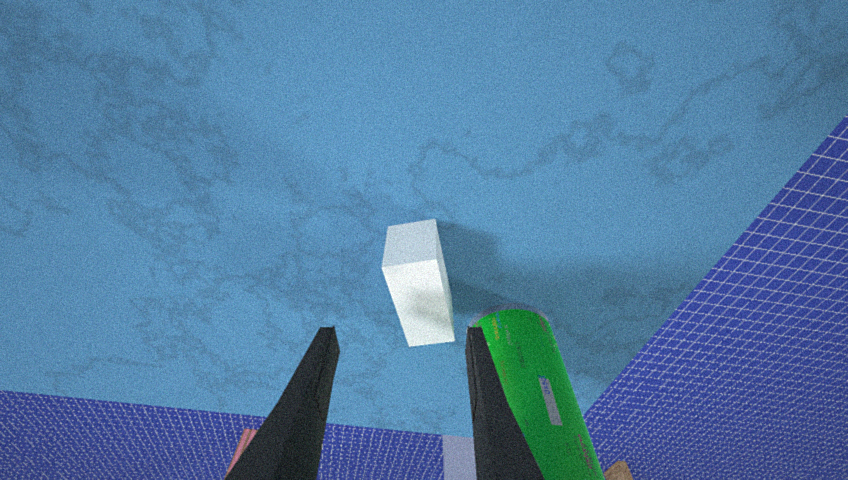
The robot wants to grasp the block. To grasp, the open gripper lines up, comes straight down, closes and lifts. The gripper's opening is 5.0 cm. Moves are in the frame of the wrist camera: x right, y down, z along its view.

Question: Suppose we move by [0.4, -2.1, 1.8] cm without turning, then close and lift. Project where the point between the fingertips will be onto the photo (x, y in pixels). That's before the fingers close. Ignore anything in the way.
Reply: [412, 278]

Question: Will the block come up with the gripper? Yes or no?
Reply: No

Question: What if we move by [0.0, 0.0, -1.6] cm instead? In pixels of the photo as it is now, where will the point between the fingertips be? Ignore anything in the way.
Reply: [398, 351]

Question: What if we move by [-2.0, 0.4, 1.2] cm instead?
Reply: [355, 341]

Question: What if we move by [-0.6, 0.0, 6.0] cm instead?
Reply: [398, 309]

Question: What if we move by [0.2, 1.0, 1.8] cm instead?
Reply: [408, 349]
